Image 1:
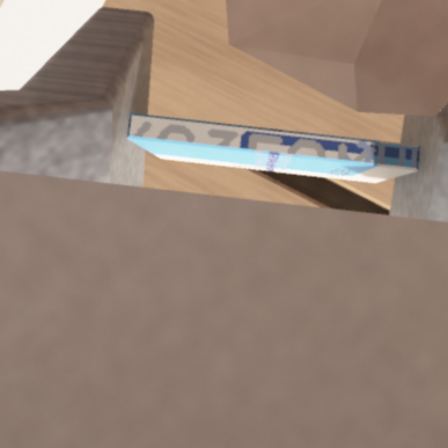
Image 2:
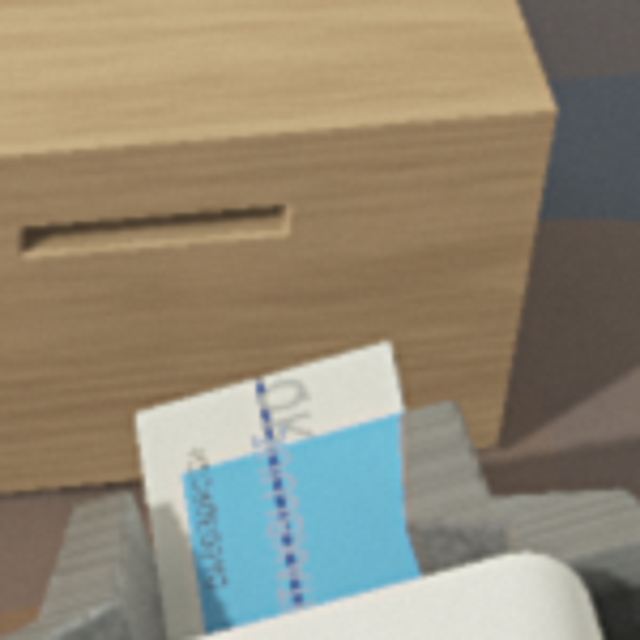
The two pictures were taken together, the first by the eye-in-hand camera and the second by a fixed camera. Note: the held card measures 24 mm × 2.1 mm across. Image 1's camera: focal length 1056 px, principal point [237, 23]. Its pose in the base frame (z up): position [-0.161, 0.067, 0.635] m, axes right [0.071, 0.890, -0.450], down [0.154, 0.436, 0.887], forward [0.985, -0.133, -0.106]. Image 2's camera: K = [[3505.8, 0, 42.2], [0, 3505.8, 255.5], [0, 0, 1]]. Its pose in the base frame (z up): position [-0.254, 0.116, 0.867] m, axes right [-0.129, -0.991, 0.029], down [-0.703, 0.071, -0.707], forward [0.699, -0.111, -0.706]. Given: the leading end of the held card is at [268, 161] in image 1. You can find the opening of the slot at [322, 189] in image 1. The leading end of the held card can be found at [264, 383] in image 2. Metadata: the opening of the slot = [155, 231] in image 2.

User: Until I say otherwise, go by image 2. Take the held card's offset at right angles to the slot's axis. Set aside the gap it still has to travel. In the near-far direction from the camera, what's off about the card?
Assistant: It's too far from the camera.
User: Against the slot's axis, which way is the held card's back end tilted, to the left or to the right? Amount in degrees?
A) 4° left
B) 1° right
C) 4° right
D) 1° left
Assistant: A
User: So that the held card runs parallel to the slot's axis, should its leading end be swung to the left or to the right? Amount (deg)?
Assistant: Left, 4°
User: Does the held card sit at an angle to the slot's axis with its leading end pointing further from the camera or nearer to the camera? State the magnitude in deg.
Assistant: Nearer, 2°
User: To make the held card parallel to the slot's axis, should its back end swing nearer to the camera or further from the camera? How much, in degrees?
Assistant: Nearer, 2°
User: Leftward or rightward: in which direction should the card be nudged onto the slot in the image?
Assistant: Leftward
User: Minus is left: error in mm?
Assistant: 6.2 mm
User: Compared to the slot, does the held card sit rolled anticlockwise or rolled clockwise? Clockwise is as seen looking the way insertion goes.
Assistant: Anticlockwise
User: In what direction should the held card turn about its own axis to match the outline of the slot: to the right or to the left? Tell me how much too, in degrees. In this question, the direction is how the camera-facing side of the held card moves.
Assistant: Right, 20°
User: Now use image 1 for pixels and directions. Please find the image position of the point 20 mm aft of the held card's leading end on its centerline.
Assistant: [271, 150]
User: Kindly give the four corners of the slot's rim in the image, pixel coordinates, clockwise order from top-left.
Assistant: [241, 135], [415, 223], [405, 246], [230, 157]
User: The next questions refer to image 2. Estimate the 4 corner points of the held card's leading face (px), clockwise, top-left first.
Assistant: [135, 412], [388, 340], [394, 354], [141, 425]
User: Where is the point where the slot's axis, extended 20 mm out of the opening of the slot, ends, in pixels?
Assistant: [193, 385]
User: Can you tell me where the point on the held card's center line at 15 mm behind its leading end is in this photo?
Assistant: [286, 513]
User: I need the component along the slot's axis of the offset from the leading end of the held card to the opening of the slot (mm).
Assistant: 20.5 mm
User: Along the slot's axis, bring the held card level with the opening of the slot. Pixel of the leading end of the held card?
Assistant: [222, 226]
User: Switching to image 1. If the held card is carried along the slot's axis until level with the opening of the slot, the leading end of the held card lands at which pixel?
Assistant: [278, 166]
